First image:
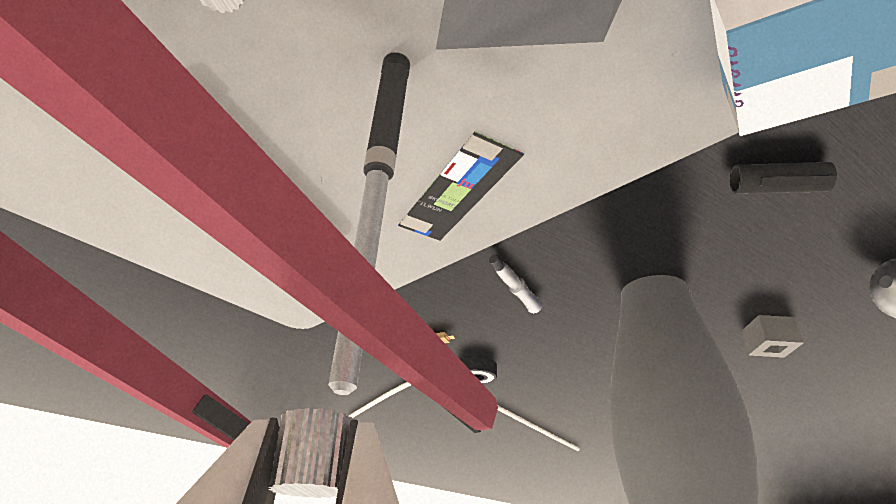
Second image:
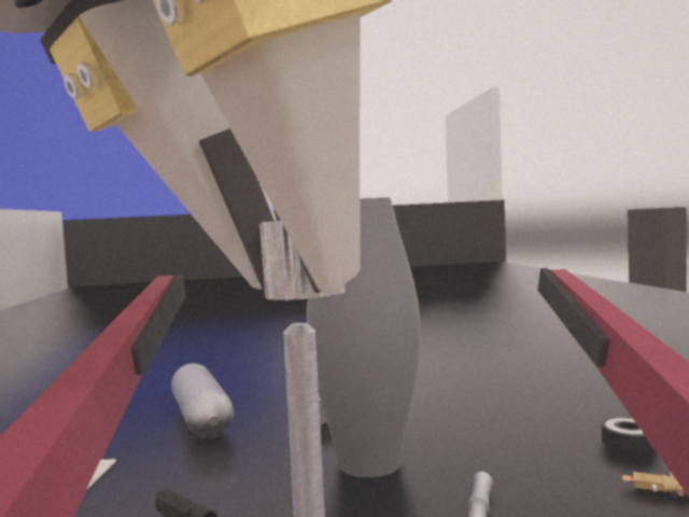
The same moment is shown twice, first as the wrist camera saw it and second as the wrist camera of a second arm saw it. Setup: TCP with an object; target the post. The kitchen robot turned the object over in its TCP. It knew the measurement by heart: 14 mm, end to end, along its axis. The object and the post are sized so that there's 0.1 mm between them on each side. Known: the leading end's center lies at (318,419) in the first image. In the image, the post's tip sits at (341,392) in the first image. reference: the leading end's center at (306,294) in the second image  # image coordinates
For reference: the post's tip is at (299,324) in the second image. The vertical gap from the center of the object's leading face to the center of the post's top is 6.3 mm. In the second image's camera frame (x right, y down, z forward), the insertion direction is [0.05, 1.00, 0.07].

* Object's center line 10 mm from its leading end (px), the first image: (311,469)
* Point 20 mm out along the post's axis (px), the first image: (325,490)
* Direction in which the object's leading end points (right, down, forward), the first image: [0.02, -0.83, 0.56]
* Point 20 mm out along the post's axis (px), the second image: (293,222)
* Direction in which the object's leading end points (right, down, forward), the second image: [0.08, 1.00, 0.04]
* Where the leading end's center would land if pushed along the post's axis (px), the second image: (307,327)
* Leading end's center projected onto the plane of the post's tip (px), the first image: (323,390)

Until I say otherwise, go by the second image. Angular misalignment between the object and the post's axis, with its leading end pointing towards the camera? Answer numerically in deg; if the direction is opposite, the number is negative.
2

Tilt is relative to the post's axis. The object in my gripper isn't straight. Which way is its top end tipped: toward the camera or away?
Away from the camera.

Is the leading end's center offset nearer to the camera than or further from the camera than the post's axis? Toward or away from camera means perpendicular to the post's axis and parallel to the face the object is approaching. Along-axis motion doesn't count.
Nearer

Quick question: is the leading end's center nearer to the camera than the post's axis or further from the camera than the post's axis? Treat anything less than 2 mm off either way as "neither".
Nearer
